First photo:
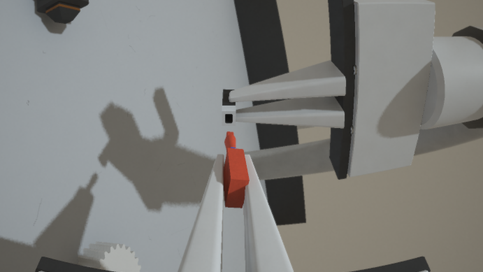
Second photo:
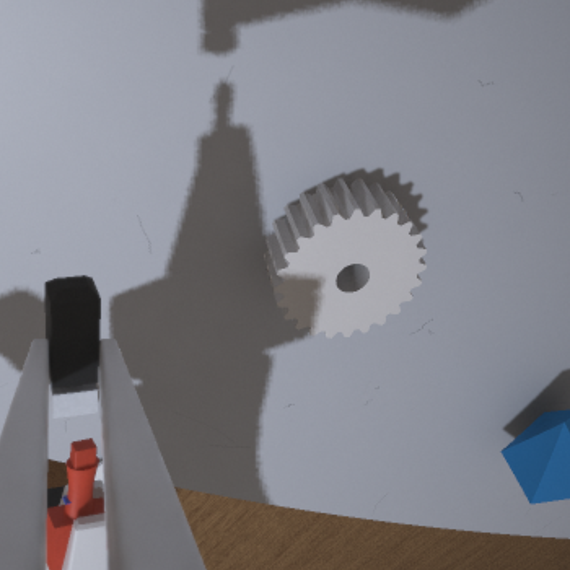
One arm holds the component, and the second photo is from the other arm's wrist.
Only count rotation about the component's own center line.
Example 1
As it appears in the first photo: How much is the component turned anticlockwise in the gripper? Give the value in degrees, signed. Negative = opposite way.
-8
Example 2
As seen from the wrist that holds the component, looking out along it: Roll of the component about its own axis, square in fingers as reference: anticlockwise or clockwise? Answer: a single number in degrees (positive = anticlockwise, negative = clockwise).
-8
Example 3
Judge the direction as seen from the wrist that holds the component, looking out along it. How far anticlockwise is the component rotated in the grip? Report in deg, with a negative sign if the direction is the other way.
-8
